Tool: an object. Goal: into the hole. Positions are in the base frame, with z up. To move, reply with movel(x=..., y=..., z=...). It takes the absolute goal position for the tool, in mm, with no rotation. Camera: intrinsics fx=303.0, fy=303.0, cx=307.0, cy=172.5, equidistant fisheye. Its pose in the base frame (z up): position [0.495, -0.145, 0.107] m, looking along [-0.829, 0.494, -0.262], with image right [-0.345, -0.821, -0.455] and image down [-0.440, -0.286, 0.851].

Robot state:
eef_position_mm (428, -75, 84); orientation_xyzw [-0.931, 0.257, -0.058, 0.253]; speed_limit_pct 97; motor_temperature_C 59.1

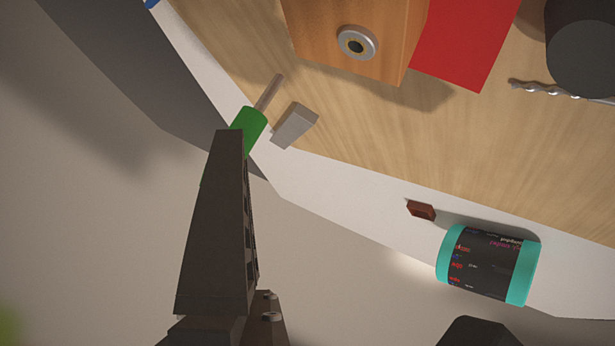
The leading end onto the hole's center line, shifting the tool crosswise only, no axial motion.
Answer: movel(x=444, y=-108, z=84)
